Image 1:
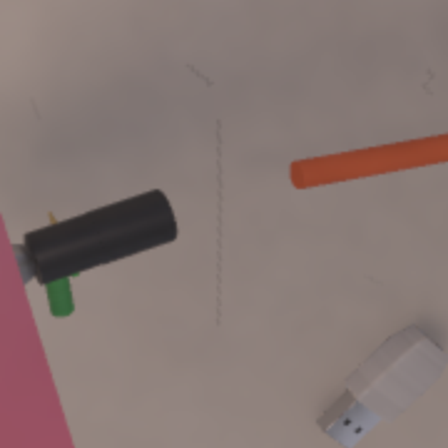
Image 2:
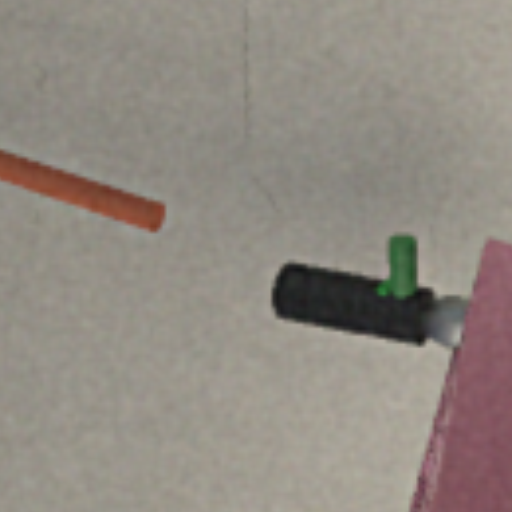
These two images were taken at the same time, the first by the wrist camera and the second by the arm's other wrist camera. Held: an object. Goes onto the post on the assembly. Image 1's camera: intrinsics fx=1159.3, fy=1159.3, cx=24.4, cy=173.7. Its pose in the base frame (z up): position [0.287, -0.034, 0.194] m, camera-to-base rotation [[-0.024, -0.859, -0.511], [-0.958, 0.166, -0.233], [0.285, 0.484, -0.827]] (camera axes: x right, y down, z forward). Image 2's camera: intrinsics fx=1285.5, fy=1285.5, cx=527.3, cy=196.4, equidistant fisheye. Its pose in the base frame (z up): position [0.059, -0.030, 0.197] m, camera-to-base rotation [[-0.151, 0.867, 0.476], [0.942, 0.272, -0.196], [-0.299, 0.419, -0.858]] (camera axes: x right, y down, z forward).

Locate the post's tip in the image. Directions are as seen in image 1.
(296, 175)

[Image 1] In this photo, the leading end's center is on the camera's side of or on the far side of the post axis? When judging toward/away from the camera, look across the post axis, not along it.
camera's side

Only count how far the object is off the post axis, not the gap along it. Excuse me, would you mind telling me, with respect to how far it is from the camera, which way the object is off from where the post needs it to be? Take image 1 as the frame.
Too near the camera

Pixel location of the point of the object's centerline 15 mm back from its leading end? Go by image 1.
(86, 241)

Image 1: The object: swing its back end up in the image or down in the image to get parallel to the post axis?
up

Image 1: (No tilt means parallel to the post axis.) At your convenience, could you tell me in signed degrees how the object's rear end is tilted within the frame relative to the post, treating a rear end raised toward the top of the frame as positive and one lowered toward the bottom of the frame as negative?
-8°

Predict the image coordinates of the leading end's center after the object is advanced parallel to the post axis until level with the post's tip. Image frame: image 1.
(314, 186)

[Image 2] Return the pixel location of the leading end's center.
(284, 290)

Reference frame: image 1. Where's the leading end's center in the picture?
(166, 214)

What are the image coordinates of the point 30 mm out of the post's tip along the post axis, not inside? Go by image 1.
(145, 203)

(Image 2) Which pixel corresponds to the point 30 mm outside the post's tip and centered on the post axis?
(309, 267)

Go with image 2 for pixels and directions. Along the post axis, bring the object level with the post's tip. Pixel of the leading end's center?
(137, 240)

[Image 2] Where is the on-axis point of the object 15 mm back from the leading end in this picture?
(367, 306)

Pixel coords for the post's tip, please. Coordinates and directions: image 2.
(157, 217)

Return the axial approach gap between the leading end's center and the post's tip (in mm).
28.7

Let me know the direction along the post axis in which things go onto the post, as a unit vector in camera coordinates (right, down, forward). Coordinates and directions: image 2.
[-0.94, -0.27, 0.20]

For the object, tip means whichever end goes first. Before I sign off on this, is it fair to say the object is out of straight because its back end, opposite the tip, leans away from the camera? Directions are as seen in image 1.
Yes

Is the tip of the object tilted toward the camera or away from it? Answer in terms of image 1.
toward

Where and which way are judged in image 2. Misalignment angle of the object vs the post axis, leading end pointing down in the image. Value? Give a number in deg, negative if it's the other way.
7

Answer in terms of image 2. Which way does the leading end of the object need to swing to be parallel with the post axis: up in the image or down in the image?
up
